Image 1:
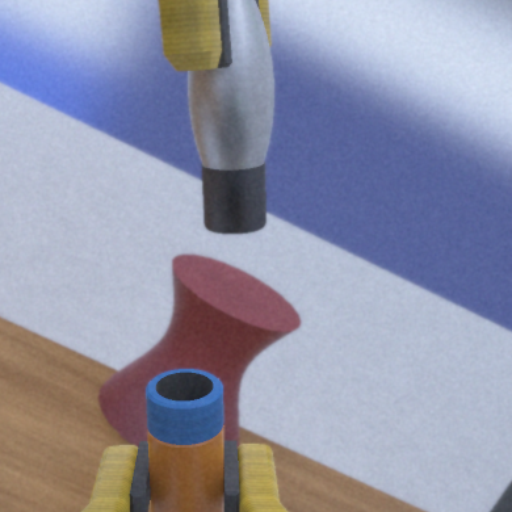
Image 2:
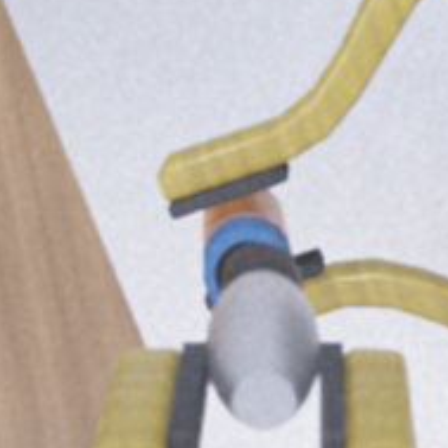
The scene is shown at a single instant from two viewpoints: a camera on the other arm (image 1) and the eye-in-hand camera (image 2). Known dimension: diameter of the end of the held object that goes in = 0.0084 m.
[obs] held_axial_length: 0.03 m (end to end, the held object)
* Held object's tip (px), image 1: (235, 225)
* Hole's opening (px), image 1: (184, 386)
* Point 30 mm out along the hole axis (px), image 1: (179, 192)
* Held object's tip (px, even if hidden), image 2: (261, 278)
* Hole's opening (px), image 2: (249, 273)
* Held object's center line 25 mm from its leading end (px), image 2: (263, 378)
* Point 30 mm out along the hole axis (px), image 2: (259, 363)
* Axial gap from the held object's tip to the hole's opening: 26.3 mm
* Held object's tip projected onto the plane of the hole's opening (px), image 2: (252, 210)
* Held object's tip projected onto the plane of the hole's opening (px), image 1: (234, 396)
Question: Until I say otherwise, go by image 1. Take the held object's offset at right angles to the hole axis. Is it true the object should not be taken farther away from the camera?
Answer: No
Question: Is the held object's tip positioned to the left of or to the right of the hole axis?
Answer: Right
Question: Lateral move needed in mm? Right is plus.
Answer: -7.4 mm
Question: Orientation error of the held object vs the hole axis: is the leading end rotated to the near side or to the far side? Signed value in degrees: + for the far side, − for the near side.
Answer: -3
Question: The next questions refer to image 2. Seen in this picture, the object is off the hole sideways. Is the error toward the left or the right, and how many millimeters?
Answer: Toward the right, 1.3 mm
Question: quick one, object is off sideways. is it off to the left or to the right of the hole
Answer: to the right
